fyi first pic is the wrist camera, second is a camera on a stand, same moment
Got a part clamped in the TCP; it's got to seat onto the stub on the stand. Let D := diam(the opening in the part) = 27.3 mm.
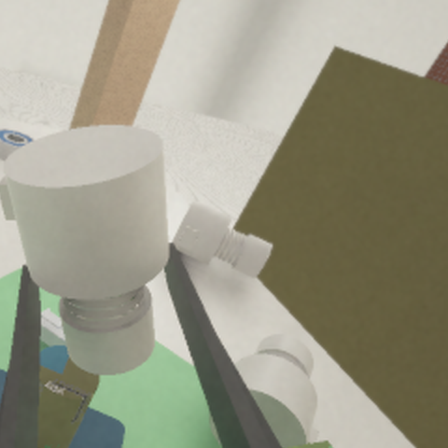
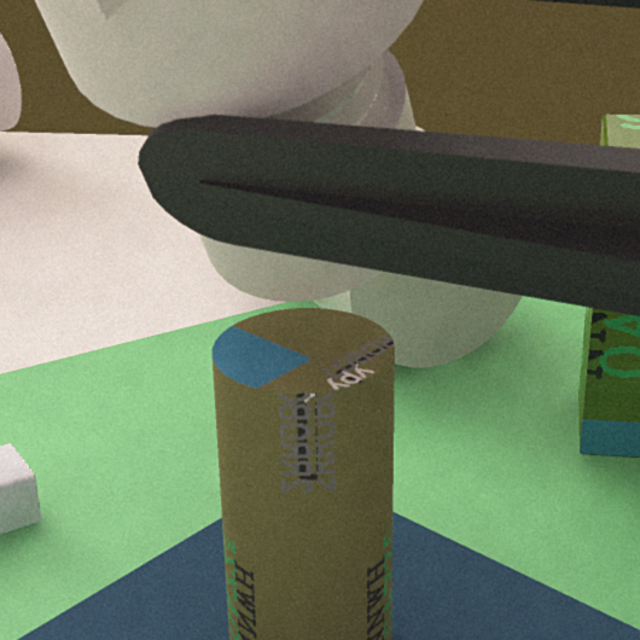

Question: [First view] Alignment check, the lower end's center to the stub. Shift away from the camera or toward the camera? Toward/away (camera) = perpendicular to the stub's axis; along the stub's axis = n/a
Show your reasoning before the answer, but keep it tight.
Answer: The first view: lower end at (110, 342), stub at (67, 370)
The second view: lower end at (315, 213), stub at (302, 348)
Let g be the gap along the axis, d the offset away from the first view's camera, and s the offset to the right in the first view
s ≈ 10.2 mm
In the first view it looks 15.6 mm out along the axis: 0.71 g + 0.7 d - 0.03 s = 15.6
In the second view it looks 2.3 mm across the axis (right is positive): -0.67 d + 0.74 s = 2.3
Solving: g = 14.7 mm, d = 7.8 mm
Answer: toward

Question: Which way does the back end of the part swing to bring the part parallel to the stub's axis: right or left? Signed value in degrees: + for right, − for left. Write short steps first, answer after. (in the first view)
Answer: Lower end at (110, 342)
50 mm back along its center line: (92, 224)
If it were straight, that would be at (163, 229)
The difference has a component of 66.3 px left
At about 3.2 px/mm, that's 66.3 / 3.2 = 20.7 mm
Its back end leans asin(20.7 / 50) = 24° that way, so its lower end points right
Answer: 24
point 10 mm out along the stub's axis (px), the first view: (75, 351)
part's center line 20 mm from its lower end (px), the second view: (280, 108)
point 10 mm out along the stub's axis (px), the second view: (301, 282)
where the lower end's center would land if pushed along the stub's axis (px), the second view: (317, 307)
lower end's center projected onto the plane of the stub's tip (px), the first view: (98, 368)
